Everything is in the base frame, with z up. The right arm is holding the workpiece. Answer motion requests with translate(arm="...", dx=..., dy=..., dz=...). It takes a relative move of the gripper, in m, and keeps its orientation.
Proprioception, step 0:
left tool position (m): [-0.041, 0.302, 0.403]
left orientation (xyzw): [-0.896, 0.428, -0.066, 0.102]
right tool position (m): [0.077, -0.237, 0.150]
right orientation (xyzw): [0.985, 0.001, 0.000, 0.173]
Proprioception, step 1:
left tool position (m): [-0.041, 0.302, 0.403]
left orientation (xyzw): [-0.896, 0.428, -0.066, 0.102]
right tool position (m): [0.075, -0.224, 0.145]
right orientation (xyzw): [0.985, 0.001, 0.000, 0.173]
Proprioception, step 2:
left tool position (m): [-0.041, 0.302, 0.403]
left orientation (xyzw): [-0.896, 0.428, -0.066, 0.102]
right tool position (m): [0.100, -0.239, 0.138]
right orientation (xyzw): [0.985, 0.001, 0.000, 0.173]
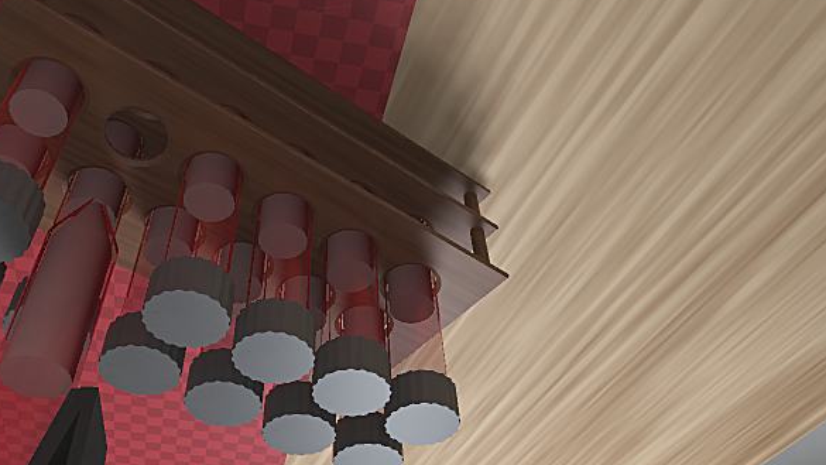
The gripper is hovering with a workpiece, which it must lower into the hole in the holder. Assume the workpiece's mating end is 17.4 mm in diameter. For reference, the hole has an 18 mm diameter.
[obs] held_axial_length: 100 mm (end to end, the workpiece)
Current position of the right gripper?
[0.100, -0.239, 0.138]
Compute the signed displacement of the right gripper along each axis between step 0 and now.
[0.023, -0.002, -0.012]
